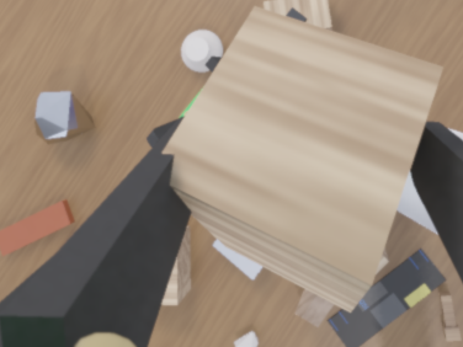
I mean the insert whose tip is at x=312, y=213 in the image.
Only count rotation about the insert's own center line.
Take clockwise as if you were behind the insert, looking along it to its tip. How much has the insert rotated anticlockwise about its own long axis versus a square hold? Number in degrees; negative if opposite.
-24.5

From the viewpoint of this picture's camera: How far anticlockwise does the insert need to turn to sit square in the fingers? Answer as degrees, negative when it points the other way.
24.5

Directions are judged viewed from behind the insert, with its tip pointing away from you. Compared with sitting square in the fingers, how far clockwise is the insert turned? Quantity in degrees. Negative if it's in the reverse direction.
24.5

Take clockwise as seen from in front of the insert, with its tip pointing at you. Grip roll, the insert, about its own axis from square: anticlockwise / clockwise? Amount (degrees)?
24.5° anticlockwise
